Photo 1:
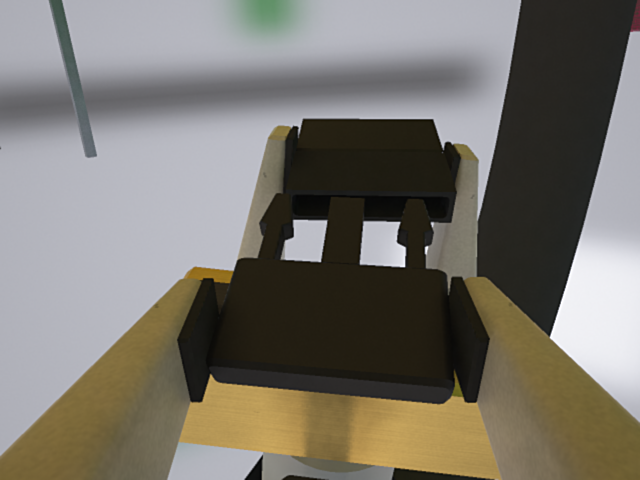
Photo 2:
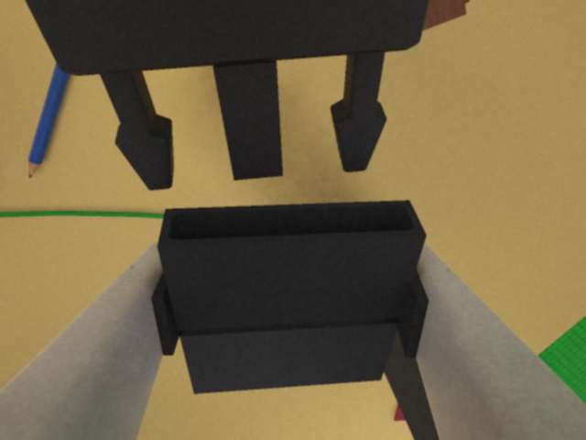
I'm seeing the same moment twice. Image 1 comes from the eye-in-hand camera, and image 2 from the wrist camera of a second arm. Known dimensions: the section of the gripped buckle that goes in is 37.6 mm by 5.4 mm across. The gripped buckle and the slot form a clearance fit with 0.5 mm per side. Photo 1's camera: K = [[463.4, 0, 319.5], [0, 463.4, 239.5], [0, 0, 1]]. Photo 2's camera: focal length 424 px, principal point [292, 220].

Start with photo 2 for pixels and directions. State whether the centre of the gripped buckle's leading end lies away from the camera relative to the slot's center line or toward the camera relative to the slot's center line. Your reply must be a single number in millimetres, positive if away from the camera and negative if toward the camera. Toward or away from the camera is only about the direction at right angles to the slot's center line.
4.6
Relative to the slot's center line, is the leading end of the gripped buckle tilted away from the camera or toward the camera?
away
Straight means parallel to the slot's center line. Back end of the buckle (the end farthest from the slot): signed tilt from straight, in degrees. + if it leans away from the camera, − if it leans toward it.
-11°
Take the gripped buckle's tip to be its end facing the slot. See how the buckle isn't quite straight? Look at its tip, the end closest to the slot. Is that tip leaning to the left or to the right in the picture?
Right
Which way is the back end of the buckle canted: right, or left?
It's canted left.
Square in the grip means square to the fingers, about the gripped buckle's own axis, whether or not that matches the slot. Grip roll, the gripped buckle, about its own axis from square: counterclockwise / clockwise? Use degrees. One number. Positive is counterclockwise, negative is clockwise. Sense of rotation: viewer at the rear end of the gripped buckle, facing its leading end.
2
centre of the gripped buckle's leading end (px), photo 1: [348, 204]
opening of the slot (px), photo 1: [369, 206]
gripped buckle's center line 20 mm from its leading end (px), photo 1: [339, 273]
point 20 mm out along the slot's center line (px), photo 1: [371, 257]
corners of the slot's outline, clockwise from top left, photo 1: [291, 194], [450, 196], [446, 218], [292, 215]
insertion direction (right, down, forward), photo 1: [0.07, -0.60, 0.79]
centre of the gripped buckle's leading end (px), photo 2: [257, 168]
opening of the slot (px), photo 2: [292, 221]
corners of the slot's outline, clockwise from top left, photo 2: [172, 213], [404, 205], [415, 229], [167, 240]
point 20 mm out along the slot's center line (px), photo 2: [297, 104]
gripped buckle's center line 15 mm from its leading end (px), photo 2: [247, 85]
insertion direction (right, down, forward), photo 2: [-0.03, 0.76, 0.65]
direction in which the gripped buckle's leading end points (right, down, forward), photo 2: [0.02, 0.62, 0.78]
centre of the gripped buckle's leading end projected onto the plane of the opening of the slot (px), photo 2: [259, 203]
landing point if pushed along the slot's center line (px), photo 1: [348, 189]
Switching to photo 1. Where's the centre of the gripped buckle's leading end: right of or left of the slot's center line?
left
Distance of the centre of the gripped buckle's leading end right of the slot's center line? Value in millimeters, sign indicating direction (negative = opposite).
-5.1
